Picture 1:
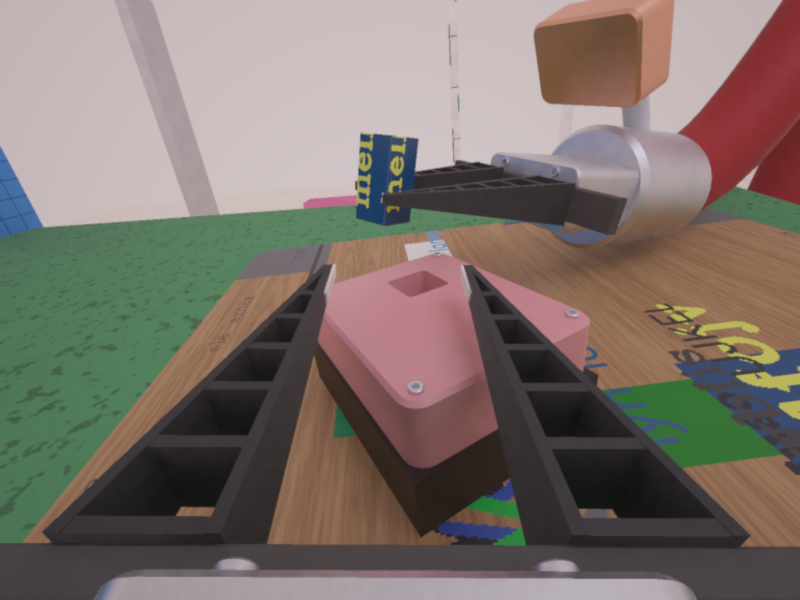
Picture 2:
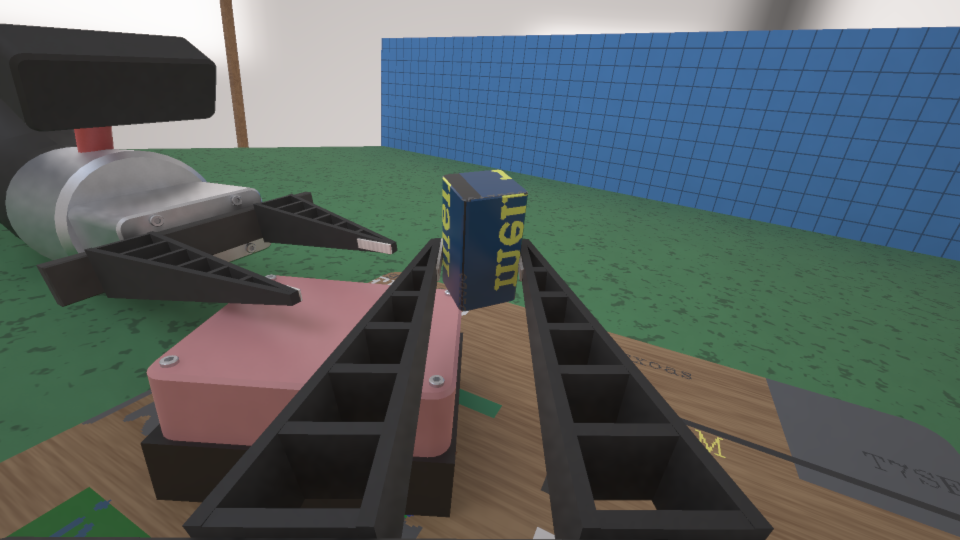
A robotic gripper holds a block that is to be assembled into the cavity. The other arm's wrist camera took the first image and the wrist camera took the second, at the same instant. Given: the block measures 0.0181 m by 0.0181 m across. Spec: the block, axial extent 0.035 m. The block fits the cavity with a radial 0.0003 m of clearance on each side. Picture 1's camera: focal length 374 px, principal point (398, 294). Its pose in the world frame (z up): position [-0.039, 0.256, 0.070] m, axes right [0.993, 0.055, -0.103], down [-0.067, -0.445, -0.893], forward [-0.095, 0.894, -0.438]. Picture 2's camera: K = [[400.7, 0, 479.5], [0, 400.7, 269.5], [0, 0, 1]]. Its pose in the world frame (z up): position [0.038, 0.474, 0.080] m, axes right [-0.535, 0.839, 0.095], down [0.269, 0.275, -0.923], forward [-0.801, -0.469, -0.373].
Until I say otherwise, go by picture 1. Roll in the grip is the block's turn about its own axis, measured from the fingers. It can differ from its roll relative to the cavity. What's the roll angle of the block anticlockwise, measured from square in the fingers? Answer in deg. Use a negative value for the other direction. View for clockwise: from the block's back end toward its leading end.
22.6

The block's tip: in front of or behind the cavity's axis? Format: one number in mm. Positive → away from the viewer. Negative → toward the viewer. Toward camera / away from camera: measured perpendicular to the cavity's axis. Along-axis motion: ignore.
26.3

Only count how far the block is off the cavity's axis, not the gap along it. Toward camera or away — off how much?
26.3 mm away from the camera.
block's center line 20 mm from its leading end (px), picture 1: (386, 172)
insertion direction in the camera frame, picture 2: [-0.09, 0.92, 0.37]
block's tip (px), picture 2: (477, 289)
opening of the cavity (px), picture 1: (417, 282)
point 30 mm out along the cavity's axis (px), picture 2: (386, 248)
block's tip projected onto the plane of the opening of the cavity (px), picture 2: (472, 344)
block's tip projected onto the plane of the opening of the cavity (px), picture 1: (388, 262)
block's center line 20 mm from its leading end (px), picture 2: (481, 232)
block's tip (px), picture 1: (382, 220)

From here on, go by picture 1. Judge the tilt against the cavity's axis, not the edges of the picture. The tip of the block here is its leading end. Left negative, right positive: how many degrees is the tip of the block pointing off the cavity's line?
-11.5°

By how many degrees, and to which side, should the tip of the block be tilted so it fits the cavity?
11.5° to the right
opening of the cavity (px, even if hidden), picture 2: (385, 334)
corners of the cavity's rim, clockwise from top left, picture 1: (386, 282), (424, 269), (450, 283), (409, 297)

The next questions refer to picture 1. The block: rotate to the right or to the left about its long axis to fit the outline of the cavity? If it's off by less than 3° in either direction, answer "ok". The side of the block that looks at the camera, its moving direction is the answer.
left

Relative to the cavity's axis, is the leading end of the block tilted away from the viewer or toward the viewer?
toward
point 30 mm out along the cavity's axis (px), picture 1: (410, 208)

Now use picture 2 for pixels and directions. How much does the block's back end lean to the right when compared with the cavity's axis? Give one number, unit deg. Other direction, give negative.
-3.4

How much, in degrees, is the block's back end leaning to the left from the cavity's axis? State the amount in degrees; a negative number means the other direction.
3.4

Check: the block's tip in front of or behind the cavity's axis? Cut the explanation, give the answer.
in front

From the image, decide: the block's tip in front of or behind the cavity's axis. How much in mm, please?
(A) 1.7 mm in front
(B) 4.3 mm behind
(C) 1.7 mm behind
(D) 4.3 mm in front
D
